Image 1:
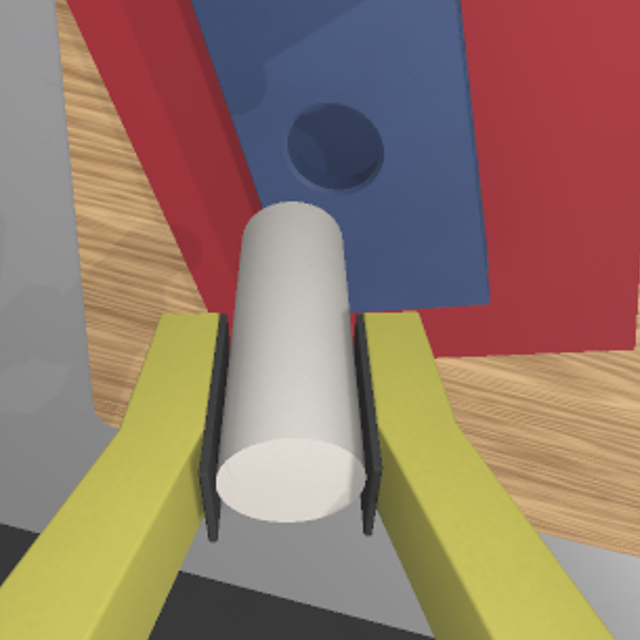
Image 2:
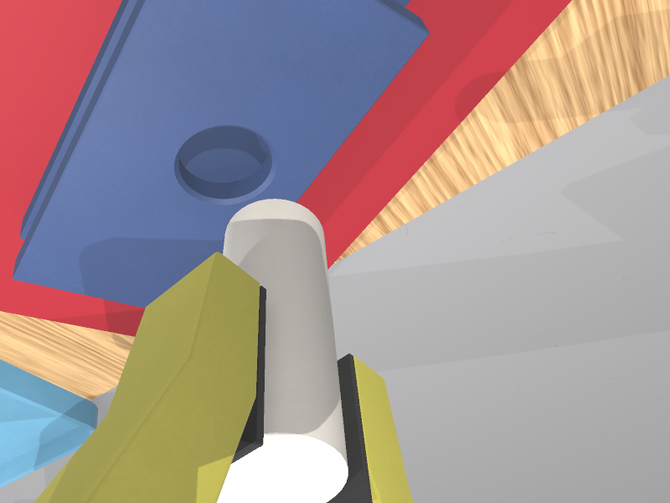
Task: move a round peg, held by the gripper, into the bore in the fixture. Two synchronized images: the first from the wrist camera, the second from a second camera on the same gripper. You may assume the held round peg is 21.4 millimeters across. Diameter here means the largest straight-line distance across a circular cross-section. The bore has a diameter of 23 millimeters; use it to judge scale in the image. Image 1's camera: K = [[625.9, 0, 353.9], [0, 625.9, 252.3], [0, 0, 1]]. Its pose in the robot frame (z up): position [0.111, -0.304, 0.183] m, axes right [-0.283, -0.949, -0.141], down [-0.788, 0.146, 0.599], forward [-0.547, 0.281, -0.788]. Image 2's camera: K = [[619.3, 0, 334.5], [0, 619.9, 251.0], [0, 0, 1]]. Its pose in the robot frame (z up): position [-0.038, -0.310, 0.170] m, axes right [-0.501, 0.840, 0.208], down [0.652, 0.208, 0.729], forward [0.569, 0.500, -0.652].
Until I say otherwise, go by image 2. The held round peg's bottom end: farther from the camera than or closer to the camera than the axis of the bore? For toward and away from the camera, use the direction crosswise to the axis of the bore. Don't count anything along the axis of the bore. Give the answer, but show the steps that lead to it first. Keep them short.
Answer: Image 2: tip at (274, 240), bore at (226, 167)
Image 1: tip at (292, 243), bore at (332, 151)
Let g be the gap along the axis, d the offset away from image 2's camera, and s the offset to the right in image 2
s ≈ 8.0 mm
In image 2 it looks 16.7 mm out along the axis: 0.64 g + 0.77 d - 0.03 s = 16.7
In image 1 it looks 21.3 mm out along the axis: 0.5 g - 0.33 d + 0.8 s = 21.3
Solving: g = 28.6 mm, d = -1.8 mm
So: closer
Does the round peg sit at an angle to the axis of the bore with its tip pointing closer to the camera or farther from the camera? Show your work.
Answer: If it were straight, the round peg would be seen about 47° from end-on
It's seen about 37° from end-on
Its tail end leans 47 - 37 = 10° closer to the camera, so its tip points farther from the camera
So: farther
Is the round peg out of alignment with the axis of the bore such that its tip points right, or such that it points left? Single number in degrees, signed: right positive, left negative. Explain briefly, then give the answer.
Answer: Tip at (274, 240)
50 mm back along its center line: (274, 438)
If it were straight, that would be at (319, 460)
The difference has a component of 40.6 px left
At about 6.38 px/mm, that's 40.6 / 6.38 = 6.4 mm
Its tail end leans asin(6.4 / 50) = 7° that way, so its tip points right
So: 7
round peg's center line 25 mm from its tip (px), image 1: (292, 326)
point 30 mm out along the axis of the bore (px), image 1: (307, 220)
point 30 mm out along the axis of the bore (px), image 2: (239, 256)
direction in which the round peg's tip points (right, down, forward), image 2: [-0.07, -0.62, 0.78]
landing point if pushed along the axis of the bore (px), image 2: (258, 156)
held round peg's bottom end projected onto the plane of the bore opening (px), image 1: (317, 176)
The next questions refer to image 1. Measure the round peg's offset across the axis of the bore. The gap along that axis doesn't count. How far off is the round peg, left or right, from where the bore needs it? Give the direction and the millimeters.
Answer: 1.3 mm left
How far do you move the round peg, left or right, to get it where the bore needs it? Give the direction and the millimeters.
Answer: 1.3 mm right
